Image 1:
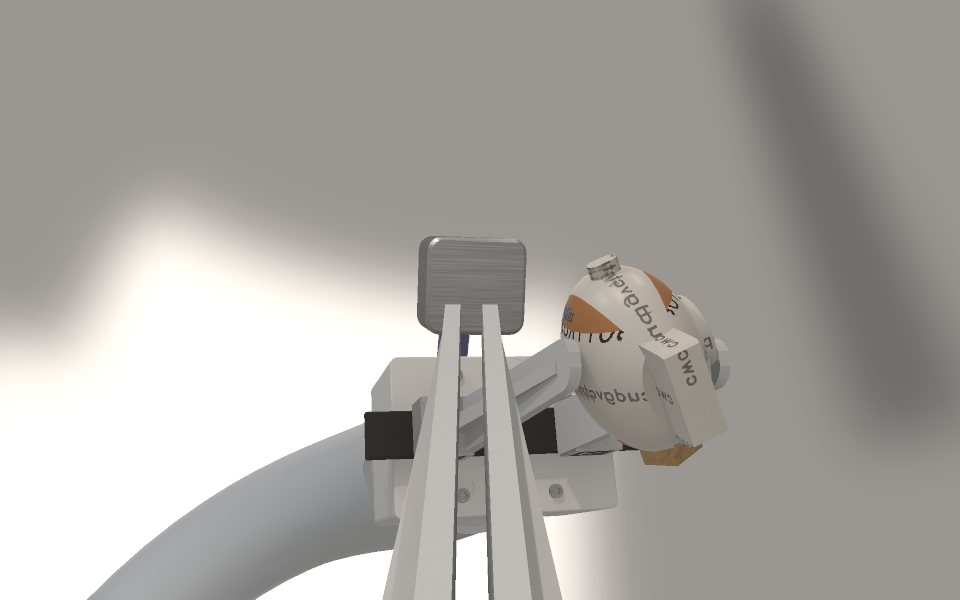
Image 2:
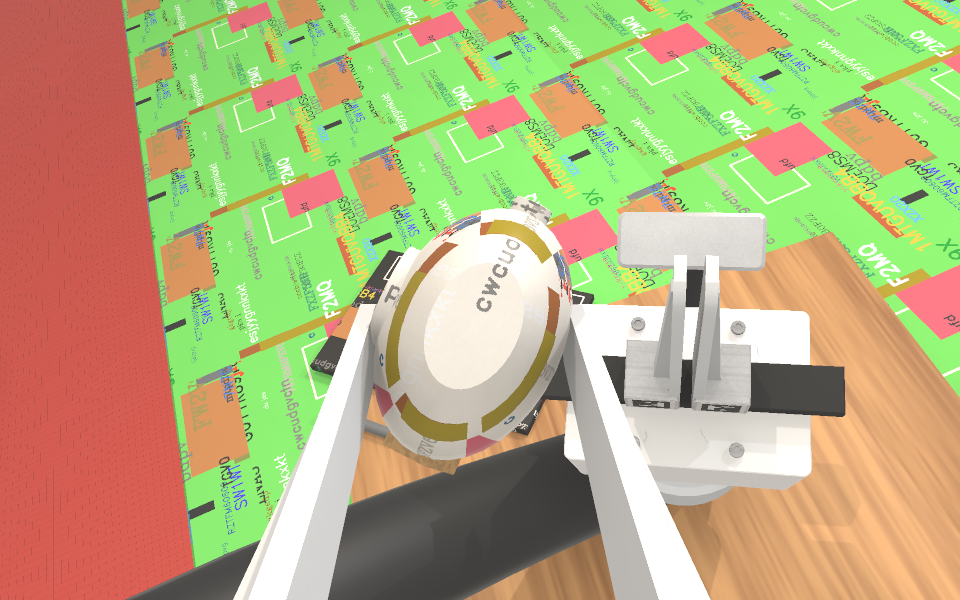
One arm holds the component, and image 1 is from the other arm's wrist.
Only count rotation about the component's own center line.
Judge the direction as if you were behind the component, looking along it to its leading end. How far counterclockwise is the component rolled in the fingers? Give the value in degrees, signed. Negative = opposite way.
-25

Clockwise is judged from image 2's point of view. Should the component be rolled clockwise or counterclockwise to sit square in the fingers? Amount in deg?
Counterclockwise, 25°
